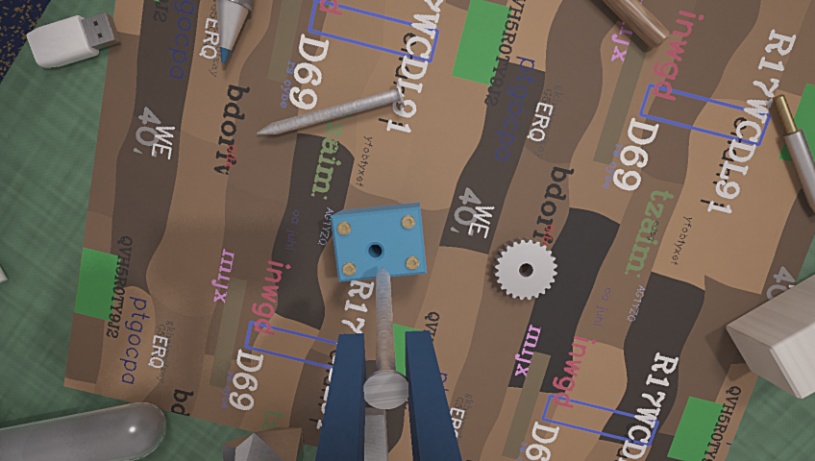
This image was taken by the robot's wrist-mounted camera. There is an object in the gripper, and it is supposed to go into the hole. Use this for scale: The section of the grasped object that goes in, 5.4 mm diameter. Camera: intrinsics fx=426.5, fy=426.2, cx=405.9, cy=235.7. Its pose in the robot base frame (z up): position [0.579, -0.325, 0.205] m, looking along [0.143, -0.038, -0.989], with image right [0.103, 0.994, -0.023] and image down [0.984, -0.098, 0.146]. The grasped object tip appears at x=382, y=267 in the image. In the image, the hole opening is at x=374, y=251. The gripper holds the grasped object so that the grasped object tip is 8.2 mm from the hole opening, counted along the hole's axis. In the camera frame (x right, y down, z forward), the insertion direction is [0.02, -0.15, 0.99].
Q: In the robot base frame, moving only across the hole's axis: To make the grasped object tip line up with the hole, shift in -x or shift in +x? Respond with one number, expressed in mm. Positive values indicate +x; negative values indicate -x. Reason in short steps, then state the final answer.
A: Move right ≈ -3.9 mm, along [0.10, 0.99, 0.00]
Move down in the image ≈ -5.0 mm, along [0.99, -0.10, 0.00]
x: -3.9 × 0.1 + -5.0 × 0.99 = -5.3 mm
Final answer: -5.3
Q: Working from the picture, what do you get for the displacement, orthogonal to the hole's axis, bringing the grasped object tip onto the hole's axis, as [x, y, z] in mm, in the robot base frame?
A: [-5.4, -3.3, 0.0]
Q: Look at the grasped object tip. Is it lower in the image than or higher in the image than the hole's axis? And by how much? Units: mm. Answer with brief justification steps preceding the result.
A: Tip at x=382, y=267, hole at x=374, y=251
Gap along the axis ≈ 8.2 mm
Pushed straight in, it lands at x=384, y=263
Its miss has a component of 11.7 px down in the image
Scale that way ≈ 2.35 px/mm
Offset = 11.7 / 2.35 = 5.0 mm
Final answer: lower, 5.0 mm
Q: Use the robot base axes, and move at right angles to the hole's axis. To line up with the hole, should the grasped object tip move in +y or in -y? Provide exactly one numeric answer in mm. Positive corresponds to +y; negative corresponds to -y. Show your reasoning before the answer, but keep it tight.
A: Move right ≈ -3.9 mm, along [0.10, 0.99, 0.00]
Move down in the image ≈ -5.0 mm, along [0.99, -0.10, 0.00]
y: -3.9 × 0.99 + -5.0 × -0.1 = -3.4 mm
Final answer: -3.4
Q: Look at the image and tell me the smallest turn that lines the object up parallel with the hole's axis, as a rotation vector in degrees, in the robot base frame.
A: [4, -15, 0]
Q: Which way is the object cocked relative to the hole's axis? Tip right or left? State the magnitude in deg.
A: left, 5 degrees
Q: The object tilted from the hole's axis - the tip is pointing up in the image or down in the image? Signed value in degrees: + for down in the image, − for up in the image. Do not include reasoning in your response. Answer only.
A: -14
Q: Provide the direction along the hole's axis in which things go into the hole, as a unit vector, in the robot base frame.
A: [0.00, 0.00, -1.00]
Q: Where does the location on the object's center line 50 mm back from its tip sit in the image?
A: x=385, y=345
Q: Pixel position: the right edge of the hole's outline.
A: x=381, y=251
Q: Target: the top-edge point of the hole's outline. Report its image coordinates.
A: x=374, y=244
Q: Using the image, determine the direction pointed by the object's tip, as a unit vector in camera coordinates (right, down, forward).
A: [-0.06, -0.38, 0.92]
